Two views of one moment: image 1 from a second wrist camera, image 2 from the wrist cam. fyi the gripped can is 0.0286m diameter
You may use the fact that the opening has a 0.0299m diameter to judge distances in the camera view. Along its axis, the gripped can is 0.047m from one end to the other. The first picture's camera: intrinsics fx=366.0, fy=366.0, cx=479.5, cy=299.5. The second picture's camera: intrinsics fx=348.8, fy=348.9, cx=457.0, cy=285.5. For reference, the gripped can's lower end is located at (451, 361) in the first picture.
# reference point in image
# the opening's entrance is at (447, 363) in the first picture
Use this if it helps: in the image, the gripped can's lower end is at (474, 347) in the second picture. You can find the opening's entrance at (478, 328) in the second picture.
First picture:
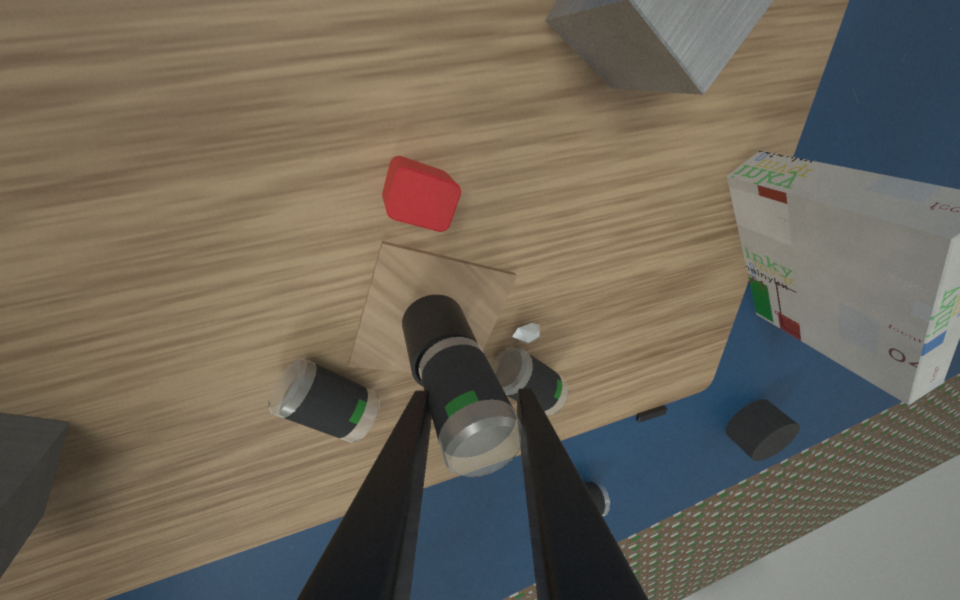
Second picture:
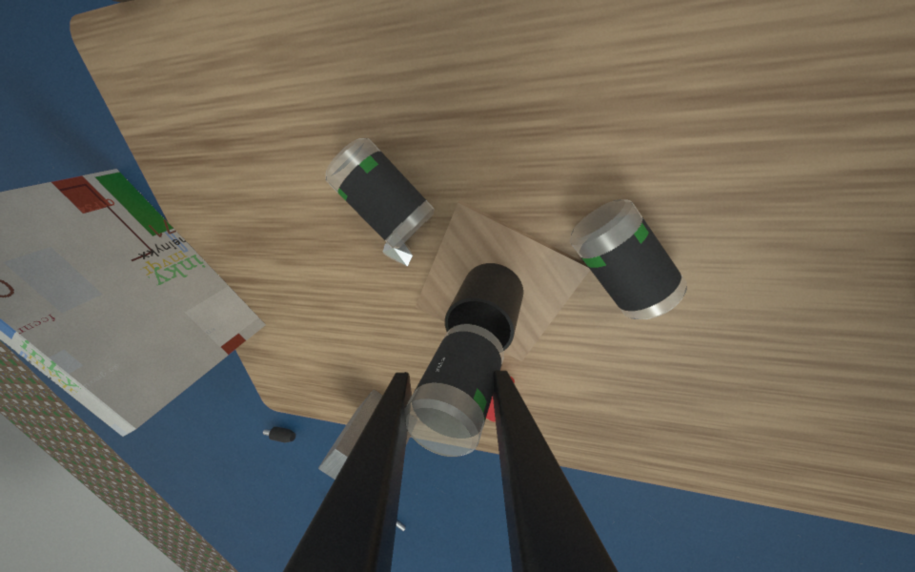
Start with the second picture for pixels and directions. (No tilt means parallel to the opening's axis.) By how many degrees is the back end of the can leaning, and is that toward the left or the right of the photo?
2°, toward the left.
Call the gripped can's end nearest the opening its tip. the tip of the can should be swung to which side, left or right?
left
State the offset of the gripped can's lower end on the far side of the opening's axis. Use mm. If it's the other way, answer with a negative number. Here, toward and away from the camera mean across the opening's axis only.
6
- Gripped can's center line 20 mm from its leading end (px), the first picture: (464, 393)
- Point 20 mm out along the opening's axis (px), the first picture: (458, 395)
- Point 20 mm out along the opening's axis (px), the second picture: (467, 357)
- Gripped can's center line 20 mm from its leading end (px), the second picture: (461, 378)
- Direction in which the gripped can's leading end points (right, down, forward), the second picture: [0.30, -0.49, 0.82]
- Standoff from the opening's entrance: 6 mm
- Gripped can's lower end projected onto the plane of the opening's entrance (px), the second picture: (477, 339)
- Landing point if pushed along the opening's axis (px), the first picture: (447, 352)
